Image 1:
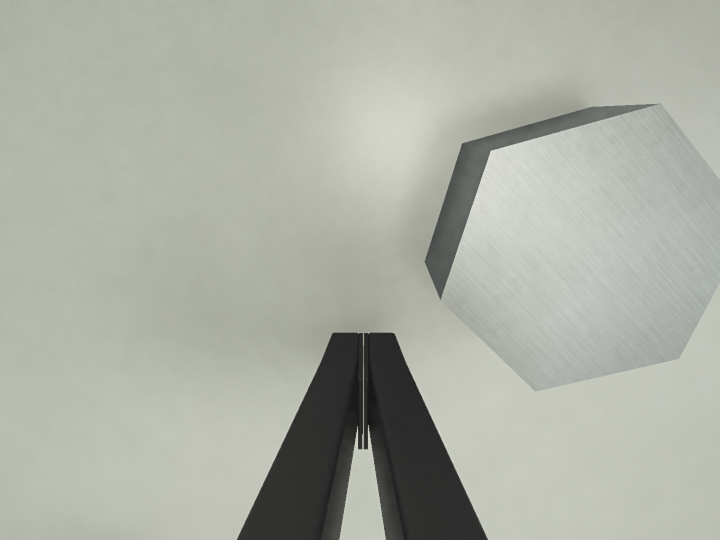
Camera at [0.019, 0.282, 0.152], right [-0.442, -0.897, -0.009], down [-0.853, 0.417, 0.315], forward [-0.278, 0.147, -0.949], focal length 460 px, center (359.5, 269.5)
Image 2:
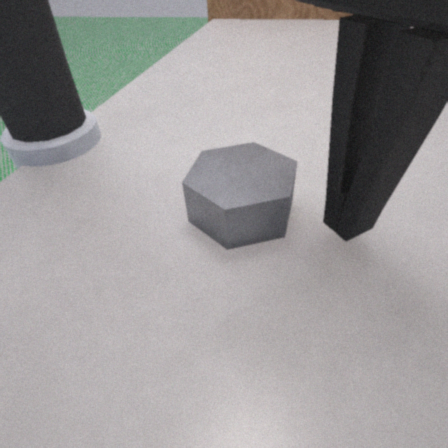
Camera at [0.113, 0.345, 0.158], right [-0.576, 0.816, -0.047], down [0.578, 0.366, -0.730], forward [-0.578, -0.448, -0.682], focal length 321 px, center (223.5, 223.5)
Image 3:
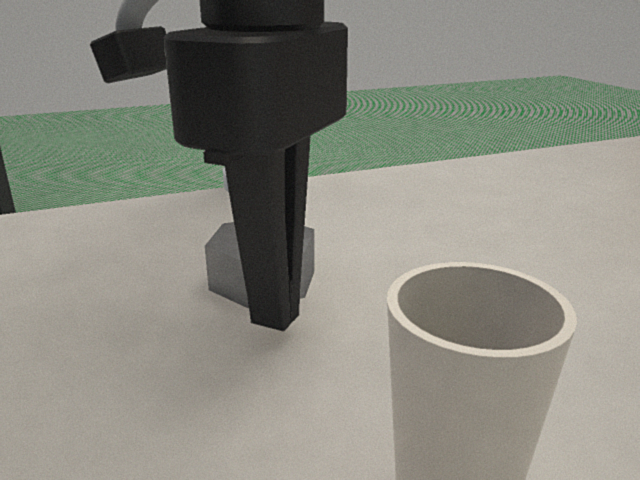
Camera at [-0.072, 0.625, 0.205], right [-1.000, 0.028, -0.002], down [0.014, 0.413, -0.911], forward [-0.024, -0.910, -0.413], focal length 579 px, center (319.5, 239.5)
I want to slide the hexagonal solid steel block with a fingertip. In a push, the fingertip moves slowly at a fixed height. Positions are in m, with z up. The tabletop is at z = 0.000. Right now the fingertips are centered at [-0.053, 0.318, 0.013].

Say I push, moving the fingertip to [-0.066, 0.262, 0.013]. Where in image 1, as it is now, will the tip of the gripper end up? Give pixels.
[529, 330]

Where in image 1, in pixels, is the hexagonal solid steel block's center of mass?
[564, 244]

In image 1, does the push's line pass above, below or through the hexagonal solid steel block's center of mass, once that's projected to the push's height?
Below it

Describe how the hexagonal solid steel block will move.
It slides, and turns counterclockwise by about 30° (seen from above).

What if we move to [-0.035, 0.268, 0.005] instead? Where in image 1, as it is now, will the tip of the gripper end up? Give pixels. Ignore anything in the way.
[474, 252]

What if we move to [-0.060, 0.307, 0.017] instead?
[402, 376]

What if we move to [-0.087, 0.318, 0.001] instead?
[402, 419]

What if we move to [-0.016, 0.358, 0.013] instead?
[205, 321]
